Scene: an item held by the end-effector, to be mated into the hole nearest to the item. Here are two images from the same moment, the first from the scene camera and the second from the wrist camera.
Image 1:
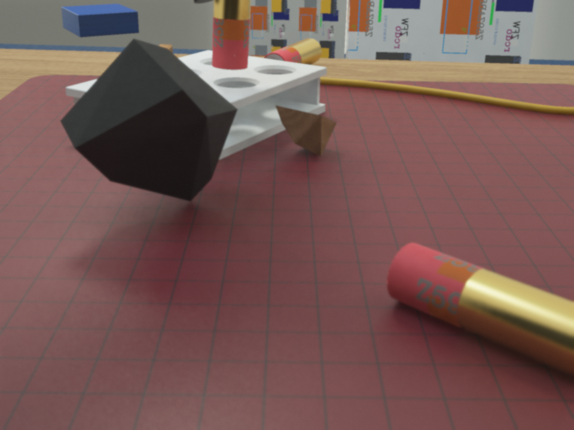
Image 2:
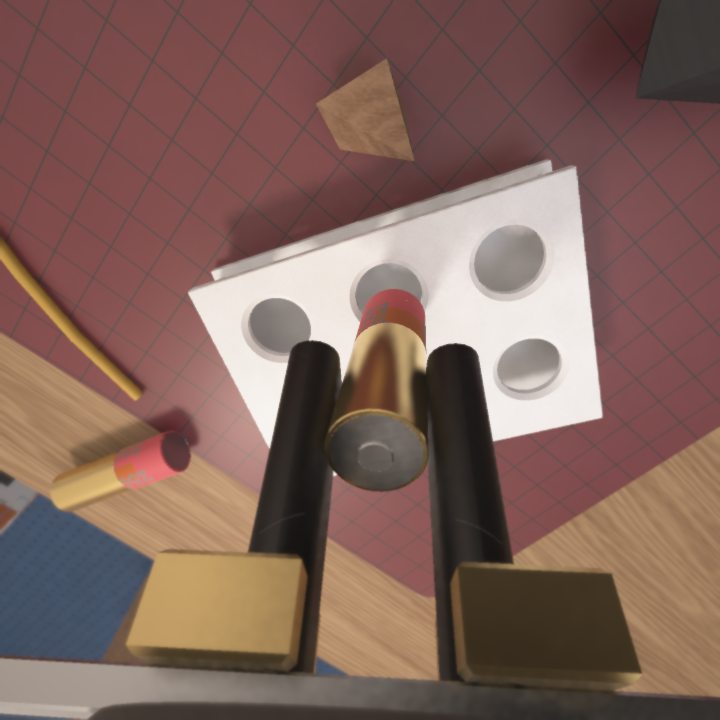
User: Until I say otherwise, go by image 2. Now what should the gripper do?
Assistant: Tilt the item's rear end 4° to the right, pivoting on its tip. Shift the item 2 mm to the left and 4 mm nearer to the camera. Then guide it straight in.
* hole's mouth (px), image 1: x=236, y=82
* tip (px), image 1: x=229, y=67
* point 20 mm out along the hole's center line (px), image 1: x=236, y=48
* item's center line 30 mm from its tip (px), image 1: x=231, y=14
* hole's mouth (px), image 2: x=388, y=297
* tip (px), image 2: x=393, y=318
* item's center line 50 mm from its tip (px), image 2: x=383, y=399
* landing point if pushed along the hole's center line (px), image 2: x=393, y=309
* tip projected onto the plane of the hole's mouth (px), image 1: x=230, y=81
